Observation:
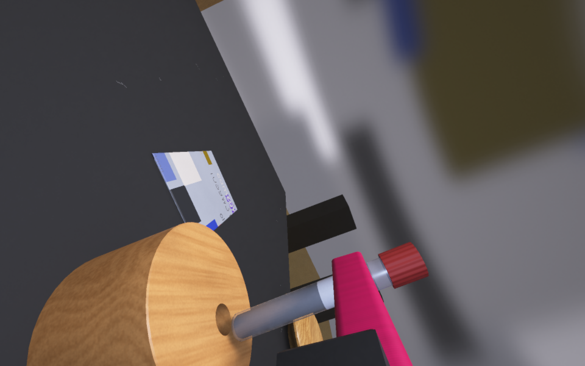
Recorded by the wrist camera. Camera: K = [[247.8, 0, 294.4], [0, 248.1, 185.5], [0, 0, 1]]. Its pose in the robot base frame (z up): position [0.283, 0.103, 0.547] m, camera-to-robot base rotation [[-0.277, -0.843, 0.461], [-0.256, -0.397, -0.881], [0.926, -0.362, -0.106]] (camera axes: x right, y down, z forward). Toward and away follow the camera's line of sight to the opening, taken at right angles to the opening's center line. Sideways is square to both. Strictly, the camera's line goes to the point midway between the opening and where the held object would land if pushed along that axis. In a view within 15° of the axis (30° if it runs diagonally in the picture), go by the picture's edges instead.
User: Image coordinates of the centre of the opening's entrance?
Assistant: (223, 319)
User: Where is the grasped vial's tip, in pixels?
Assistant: (237, 327)
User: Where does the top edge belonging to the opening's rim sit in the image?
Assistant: (221, 303)
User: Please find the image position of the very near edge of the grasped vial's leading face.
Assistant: (231, 329)
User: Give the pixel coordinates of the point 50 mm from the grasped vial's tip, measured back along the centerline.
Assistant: (337, 289)
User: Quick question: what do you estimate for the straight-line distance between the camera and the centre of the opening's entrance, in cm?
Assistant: 13.2 cm
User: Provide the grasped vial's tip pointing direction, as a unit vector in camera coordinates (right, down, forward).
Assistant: [-0.91, 0.40, 0.12]
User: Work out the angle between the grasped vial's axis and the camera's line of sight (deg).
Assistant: 61 degrees
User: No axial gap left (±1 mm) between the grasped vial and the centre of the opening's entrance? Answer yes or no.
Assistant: no
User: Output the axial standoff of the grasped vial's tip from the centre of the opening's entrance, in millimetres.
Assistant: 3.1 mm
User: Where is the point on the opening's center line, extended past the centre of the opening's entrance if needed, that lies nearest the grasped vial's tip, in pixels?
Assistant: (229, 317)
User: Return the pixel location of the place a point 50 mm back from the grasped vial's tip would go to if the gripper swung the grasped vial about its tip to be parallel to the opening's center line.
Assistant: (339, 293)
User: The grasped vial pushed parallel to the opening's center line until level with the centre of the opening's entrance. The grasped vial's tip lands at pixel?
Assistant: (231, 329)
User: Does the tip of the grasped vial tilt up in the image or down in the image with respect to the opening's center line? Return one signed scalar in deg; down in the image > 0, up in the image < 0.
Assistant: 2
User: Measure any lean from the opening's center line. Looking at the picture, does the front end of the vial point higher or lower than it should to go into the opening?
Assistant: lower
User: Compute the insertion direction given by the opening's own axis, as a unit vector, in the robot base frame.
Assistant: [0.00, 0.00, -1.00]
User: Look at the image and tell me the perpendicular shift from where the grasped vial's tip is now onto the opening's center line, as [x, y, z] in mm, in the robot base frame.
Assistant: [4.9, 5.8, 0.0]
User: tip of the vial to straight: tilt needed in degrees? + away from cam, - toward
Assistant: -2°
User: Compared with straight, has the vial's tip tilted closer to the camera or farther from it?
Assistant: Farther from the camera.
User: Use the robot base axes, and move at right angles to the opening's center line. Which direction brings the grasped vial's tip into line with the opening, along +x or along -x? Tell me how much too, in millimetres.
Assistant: +x, 4.9 mm
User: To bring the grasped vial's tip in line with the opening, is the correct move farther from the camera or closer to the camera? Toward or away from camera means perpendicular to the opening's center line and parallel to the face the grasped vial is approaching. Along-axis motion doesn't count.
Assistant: closer
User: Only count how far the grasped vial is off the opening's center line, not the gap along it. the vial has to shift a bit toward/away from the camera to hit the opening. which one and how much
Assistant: toward, 5.4 mm
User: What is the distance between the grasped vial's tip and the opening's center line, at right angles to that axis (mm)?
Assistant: 7.5 mm
